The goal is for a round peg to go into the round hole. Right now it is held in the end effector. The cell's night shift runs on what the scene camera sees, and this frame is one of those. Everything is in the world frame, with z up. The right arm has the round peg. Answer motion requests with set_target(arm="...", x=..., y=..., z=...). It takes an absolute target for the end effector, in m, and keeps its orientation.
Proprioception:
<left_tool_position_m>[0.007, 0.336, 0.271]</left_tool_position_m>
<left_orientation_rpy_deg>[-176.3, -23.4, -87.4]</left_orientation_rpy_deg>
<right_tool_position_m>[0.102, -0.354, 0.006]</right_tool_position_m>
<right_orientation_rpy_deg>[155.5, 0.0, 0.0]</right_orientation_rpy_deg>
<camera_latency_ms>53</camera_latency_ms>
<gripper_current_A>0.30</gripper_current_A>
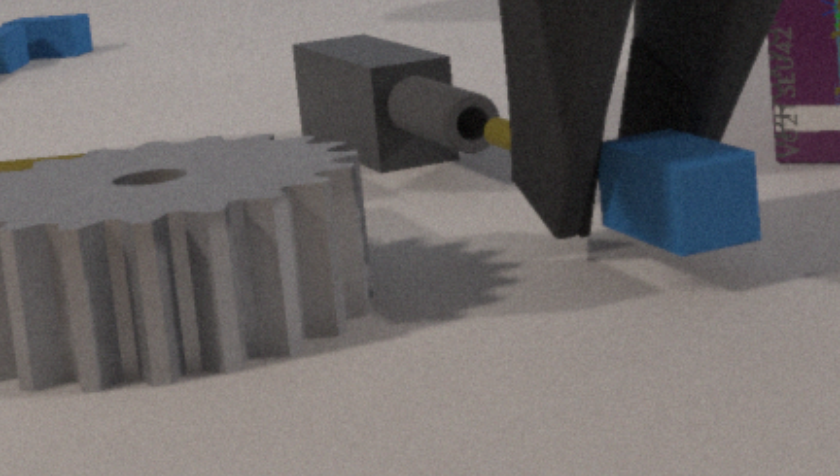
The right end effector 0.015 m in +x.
set_target(arm="right", x=0.117, y=-0.354, z=0.006)
